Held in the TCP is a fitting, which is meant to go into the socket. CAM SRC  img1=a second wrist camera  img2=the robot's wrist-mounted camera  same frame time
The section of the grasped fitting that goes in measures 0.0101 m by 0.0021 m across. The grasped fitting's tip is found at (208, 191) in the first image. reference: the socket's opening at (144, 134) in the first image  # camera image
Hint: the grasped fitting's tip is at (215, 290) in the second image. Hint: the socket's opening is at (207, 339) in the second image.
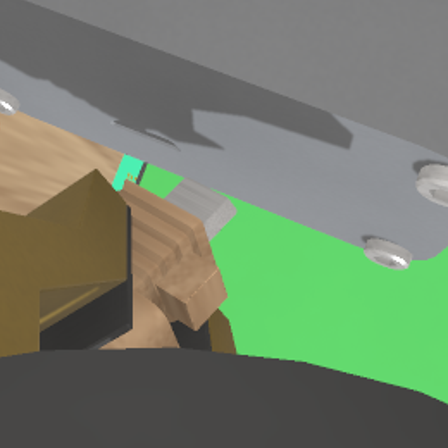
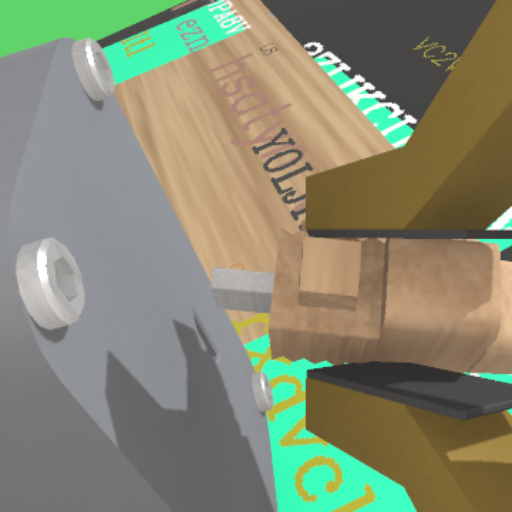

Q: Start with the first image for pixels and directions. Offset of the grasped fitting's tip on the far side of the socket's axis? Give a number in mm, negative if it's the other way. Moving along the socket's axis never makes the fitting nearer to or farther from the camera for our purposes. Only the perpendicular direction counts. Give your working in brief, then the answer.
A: The first image: tip at (208, 191), socket at (144, 134)
The second image: tip at (215, 290), socket at (207, 339)
Let g be the gap along the axis, d the offset away from the first image's camera, and s the offset to the right in the first image
s ≈ 11.4 mm
In the first image it looks 3.3 mm out along the axis: 0.96 g + 0.29 d - 0.01 s = 3.3
In the second image it looks -5.4 mm across the axis (down is positive): -0.61 d - 0.79 s = -5.4
Solving: g = 5.3 mm, d = -5.9 mm
Answer: -5.9
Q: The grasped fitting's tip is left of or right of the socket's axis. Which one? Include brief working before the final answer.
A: Tip at (208, 191), socket at (144, 134)
Gap along the axis ≈ 5.4 mm
Pushed straight in, it lands at (224, 156)
Its miss has a component of 81.8 px right
Scale that way ≈ 7.2 px/mm
Offset = 81.8 / 7.2 = 11.4 mm
Answer: right
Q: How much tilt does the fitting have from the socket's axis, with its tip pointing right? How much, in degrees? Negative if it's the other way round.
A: +19
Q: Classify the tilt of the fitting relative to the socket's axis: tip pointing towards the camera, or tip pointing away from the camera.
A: away
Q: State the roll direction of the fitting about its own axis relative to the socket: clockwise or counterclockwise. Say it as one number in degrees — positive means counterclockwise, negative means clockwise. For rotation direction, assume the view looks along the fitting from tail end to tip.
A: +23
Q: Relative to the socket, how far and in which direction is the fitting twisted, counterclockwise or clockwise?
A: It's twisted 23° counterclockwise.
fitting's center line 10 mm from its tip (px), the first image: (159, 241)
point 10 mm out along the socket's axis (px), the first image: (115, 196)
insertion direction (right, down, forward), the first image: [0.41, -0.90, 0.16]
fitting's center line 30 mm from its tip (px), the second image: (465, 315)
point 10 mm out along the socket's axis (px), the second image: (276, 319)
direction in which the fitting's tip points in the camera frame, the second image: [-0.99, -0.10, 0.03]
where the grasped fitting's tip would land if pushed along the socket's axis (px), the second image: (173, 302)
